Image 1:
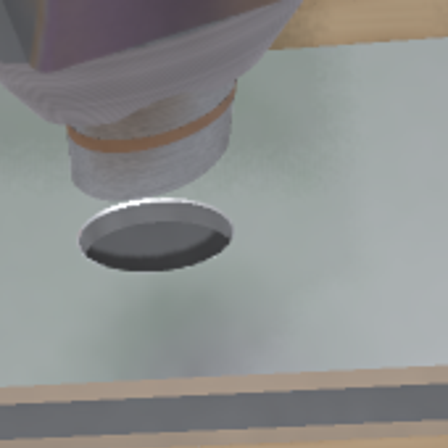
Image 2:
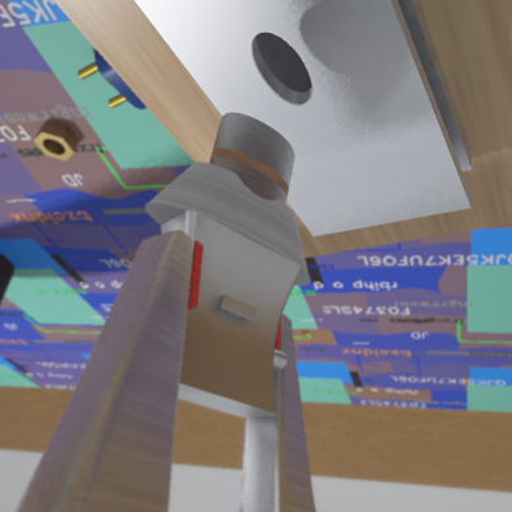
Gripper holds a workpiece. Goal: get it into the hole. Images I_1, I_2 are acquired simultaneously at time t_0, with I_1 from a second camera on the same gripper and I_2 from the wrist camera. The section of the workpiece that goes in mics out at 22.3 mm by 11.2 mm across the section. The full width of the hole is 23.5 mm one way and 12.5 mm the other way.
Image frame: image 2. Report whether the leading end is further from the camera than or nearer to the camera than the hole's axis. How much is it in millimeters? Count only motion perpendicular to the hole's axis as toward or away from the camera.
3 mm further
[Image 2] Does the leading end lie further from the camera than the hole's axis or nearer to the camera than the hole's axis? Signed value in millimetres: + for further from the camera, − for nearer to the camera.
+3
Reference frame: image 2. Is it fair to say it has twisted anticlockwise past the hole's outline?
Yes
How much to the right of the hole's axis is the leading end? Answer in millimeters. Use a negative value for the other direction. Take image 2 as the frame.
-2
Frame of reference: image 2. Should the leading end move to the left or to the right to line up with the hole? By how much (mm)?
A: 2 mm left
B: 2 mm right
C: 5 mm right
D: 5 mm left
B
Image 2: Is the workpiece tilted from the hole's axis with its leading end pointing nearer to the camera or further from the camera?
Nearer
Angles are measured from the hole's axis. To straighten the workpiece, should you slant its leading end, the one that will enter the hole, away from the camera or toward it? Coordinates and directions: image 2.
away
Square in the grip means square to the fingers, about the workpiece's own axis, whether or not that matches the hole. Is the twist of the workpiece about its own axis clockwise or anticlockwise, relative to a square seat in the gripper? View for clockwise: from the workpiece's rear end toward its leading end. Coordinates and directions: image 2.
Anticlockwise
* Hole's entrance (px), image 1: (155, 234)
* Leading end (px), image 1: (150, 160)
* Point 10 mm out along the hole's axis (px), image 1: (148, 191)
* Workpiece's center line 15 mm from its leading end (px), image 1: (152, 84)
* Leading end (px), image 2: (259, 136)
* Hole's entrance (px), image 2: (282, 71)
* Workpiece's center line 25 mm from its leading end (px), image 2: (240, 222)
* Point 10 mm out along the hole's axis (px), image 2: (276, 97)
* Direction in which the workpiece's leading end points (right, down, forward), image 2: [0.15, -0.93, 0.35]
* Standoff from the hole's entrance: 21 mm
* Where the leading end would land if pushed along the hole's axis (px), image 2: (273, 79)
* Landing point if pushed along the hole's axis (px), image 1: (164, 255)
